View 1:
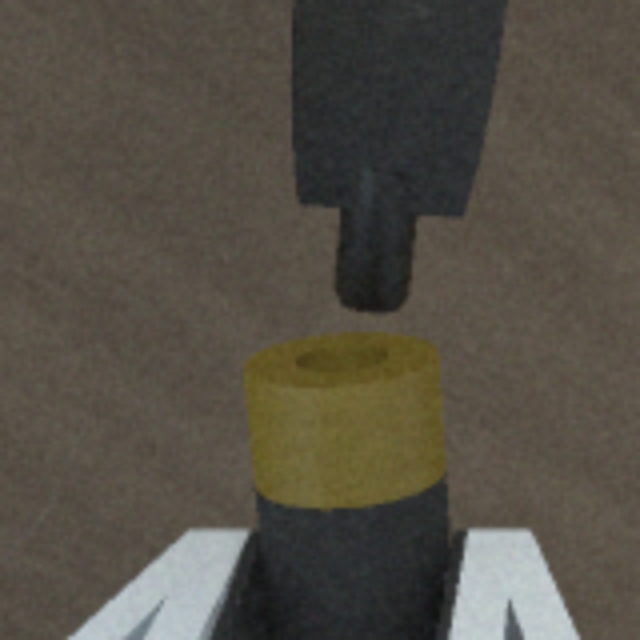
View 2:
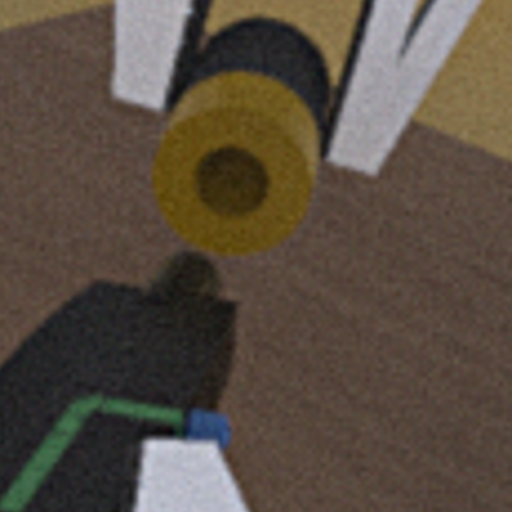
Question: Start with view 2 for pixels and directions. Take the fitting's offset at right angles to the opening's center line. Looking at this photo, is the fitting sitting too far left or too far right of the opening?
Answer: It's sitting too far left.
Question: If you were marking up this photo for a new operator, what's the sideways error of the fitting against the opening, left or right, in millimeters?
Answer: Left, 0.7 mm
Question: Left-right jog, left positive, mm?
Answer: -0.7 mm
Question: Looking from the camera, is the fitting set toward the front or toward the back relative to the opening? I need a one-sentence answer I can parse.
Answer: It is set toward the back.
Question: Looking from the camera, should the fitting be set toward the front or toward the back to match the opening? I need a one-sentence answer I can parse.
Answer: It should be set toward the front.
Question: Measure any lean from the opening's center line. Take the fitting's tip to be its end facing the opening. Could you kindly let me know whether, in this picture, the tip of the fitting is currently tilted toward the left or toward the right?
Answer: The tip is tilted toward the right.
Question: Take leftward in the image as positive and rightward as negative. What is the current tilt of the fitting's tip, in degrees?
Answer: -9°
